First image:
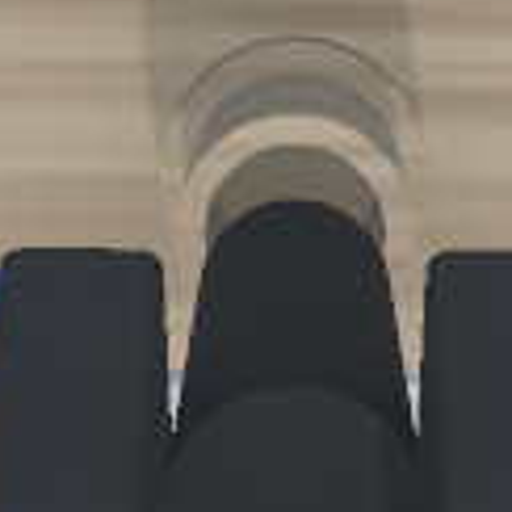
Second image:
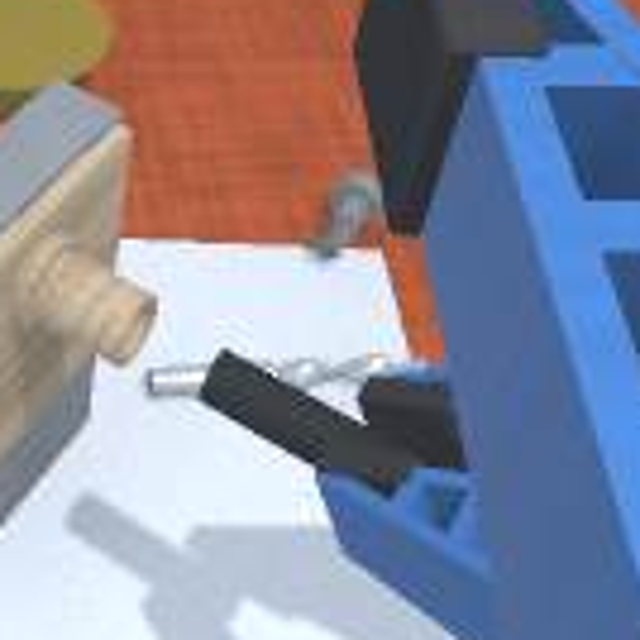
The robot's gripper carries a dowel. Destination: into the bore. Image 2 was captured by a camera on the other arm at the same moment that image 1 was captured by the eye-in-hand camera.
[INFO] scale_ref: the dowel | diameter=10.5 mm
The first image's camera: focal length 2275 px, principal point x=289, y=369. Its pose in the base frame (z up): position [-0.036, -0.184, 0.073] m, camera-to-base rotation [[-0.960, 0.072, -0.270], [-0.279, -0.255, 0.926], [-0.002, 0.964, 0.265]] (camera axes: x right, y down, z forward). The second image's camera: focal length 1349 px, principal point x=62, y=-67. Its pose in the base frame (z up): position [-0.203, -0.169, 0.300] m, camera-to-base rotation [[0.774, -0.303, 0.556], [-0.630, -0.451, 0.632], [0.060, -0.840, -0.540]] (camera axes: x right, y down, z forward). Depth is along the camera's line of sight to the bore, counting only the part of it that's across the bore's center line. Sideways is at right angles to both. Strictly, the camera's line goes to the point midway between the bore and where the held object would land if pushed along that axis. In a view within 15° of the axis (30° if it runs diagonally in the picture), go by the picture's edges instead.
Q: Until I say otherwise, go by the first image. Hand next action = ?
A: It's lined up and straight, so guide it straight in.
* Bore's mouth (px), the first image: x=294, y=233
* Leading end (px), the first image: x=294, y=292
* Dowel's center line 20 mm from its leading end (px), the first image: x=294, y=395
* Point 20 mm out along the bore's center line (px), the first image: x=294, y=311
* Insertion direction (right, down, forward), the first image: [0.00, -0.27, 0.96]
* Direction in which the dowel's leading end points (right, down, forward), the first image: [0.00, -0.27, 0.96]
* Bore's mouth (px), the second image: x=137, y=332
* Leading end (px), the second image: x=213, y=375
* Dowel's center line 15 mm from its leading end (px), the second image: x=288, y=417
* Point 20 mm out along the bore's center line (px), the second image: x=231, y=385
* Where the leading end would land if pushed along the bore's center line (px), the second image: x=137, y=332
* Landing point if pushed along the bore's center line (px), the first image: x=294, y=231
